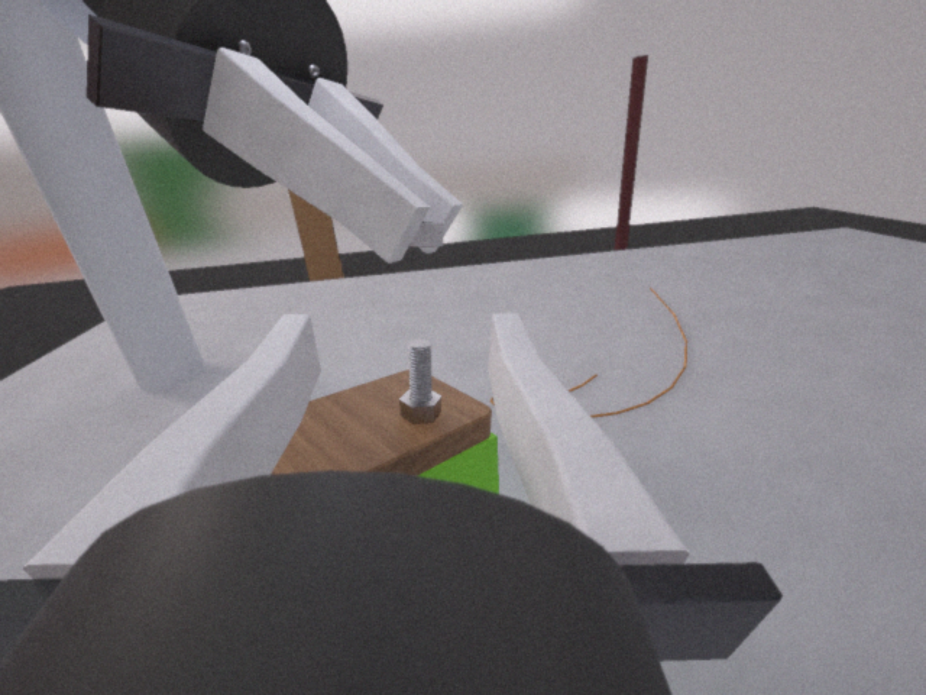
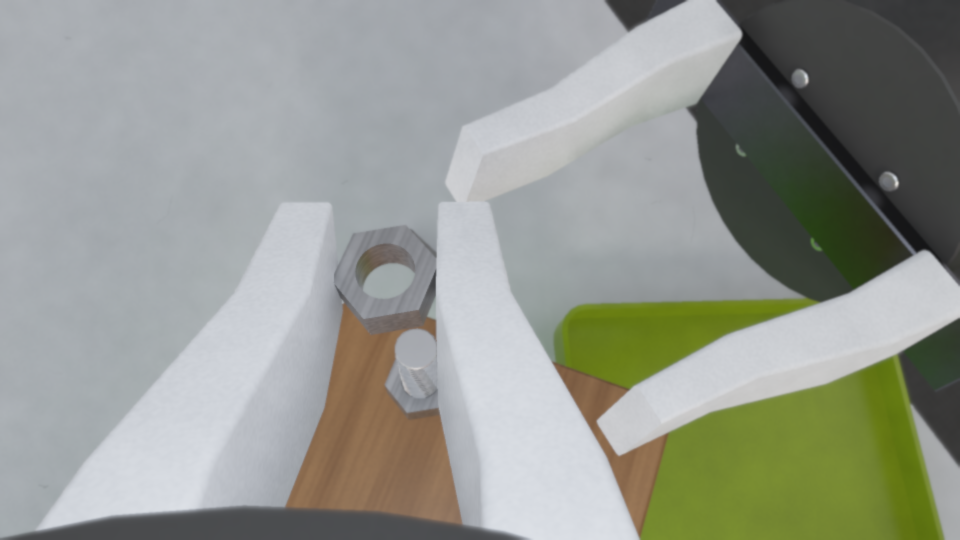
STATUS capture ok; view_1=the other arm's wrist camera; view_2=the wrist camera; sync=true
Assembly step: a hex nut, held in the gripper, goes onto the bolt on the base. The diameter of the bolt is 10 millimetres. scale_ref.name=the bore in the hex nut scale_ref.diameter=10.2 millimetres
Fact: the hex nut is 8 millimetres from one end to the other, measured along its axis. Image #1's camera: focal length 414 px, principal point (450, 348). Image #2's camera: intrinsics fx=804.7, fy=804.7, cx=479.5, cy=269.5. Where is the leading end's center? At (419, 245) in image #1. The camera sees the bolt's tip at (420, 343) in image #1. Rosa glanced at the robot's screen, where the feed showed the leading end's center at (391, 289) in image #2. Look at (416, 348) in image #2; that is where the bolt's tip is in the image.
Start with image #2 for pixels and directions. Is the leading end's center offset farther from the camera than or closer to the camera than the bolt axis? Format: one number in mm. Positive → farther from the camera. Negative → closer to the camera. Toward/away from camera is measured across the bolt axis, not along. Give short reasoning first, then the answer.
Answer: Image #2: leading end at (391, 289), bolt at (416, 348)
Image #1: leading end at (419, 245), bolt at (420, 343)
Let g be the gap along the axis, d the offset away from image #2's camera, and s the offset to the right in image #2
s ≈ -2.8 mm
In image #2 it looks 11.1 mm out along the axis: 0.31 g + 0.95 d + 0.02 s = 11.1
In image #1 it looks 37.9 mm out along the axis: 0.93 g - 0.13 d - 0.33 s = 37.9
Solving: g = 39.6 mm, d = -1.2 mm
Answer: -1.2
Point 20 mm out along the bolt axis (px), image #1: (419, 296)
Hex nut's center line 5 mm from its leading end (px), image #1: (419, 231)
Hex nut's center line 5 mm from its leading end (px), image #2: (387, 278)
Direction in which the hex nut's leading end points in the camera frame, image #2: [0.02, 0.39, 0.92]
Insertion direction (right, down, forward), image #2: [-0.03, 0.40, 0.92]
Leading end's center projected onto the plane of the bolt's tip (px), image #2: (404, 354)
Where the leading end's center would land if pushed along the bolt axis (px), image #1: (420, 340)
